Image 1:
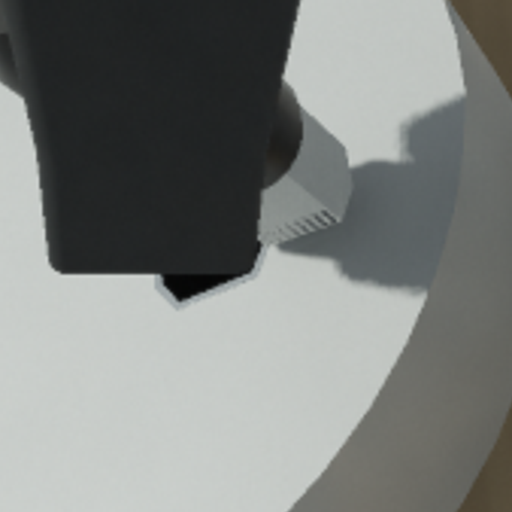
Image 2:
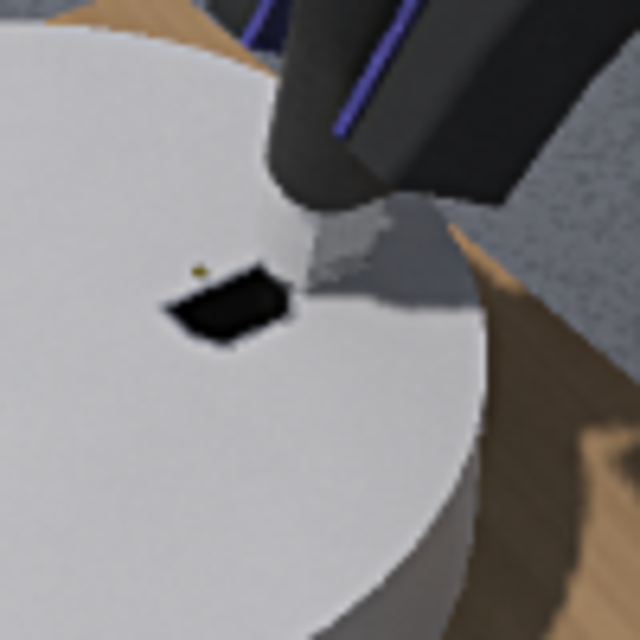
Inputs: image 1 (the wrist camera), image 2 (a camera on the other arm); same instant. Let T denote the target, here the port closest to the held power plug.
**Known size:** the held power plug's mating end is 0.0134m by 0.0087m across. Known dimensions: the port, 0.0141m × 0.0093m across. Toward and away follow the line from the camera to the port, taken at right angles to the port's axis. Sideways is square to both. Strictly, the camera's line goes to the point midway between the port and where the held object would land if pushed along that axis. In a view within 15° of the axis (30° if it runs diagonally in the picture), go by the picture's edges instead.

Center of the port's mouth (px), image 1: (212,256)
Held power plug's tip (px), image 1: (299,200)
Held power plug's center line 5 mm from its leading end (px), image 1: (280,185)
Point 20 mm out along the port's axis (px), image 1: (121,165)
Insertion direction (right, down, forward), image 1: [0.54, 0.49, 0.68]
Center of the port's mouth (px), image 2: (235,308)
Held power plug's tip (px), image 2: (316,253)
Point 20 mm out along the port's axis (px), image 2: (234,183)
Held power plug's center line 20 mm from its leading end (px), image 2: (340,149)
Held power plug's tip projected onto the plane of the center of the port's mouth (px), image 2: (316,265)
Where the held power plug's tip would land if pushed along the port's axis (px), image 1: (307,210)
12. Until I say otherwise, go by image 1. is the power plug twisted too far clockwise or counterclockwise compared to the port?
clockwise
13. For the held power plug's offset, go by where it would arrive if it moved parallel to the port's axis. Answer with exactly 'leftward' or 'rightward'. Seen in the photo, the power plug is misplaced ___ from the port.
rightward
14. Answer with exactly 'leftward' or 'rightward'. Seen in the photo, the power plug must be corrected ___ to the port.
leftward
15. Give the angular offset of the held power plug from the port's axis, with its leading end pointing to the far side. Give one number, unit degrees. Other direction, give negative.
+11
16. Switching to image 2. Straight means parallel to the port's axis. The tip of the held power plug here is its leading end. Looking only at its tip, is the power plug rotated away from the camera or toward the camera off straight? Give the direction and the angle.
Away from the camera, 10°
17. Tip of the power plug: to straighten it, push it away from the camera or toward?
Toward
